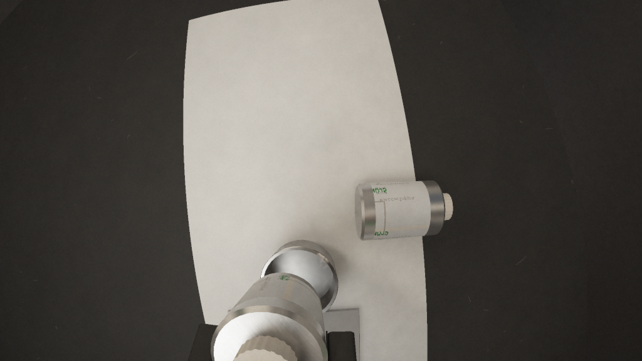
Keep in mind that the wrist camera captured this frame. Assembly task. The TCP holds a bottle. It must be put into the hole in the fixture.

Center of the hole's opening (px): (298, 285)
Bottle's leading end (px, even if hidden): (283, 308)
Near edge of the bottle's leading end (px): (293, 276)
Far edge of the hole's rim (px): (288, 315)
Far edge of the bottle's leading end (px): (273, 337)
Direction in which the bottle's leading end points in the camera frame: [-0.04, 0.12, 0.99]
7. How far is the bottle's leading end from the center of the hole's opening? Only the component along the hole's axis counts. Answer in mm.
Hard to tell from this far: roughly 35 to 58 mm. A closer look would settle it.
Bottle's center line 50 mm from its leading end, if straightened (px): (269, 346)
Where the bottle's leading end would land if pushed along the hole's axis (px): (291, 286)
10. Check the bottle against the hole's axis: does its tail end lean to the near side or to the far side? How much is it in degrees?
Near side, 3°
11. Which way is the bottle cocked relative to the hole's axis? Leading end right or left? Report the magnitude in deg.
Left, 1°
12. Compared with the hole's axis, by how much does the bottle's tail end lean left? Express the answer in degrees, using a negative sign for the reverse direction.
-1
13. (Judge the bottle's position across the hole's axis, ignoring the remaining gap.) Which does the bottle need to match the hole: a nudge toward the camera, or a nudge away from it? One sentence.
It needs a nudge toward the camera.
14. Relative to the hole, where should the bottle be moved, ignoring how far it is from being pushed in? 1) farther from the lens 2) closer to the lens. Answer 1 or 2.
2
